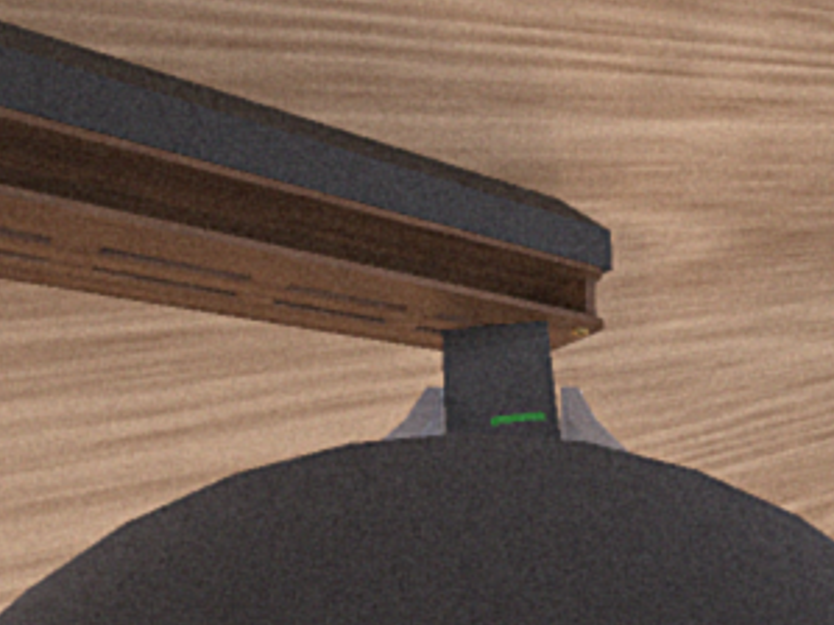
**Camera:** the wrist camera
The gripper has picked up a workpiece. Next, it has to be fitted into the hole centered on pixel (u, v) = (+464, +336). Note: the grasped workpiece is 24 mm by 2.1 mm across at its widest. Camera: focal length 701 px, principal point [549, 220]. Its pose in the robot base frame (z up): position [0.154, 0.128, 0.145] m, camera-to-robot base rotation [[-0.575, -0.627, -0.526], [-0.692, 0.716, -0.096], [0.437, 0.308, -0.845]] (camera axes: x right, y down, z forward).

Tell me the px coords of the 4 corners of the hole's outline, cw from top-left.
[413, 330], [419, 326], [511, 343], [505, 346]
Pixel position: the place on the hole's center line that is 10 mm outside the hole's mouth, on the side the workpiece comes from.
[462, 377]
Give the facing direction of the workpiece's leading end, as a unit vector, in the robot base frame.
[0.36, -0.59, -0.72]
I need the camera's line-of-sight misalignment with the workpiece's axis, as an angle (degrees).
69.3 degrees
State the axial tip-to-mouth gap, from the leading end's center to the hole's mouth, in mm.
1 mm
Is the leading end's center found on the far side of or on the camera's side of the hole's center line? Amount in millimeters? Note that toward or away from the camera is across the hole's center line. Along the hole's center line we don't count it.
Unclear from this view: somewhere between 20 mm to the camera's side and 10 mm to the camera's side. A closer look or another angle would help.
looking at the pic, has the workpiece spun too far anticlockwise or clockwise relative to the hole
anticlockwise
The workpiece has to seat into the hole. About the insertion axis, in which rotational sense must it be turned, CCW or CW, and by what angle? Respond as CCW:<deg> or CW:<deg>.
CW:32.0
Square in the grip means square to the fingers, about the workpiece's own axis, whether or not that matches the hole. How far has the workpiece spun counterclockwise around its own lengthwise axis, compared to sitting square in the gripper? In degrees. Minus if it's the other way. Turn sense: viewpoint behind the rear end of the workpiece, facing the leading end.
+0.1
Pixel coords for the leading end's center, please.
[494, 326]
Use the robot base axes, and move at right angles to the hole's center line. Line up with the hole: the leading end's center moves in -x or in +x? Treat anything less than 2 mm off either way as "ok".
-x
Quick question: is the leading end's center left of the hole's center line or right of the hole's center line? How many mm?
Right, 7 mm
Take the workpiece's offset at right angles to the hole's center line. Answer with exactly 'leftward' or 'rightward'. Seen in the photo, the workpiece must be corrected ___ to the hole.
leftward
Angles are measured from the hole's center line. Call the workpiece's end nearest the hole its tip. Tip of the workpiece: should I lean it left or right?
Right.
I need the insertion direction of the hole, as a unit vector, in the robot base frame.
[0.33, -0.67, -0.66]
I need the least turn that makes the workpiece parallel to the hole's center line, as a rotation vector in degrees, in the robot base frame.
[-6, 0, -2]
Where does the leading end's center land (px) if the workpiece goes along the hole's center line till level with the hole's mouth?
[494, 320]
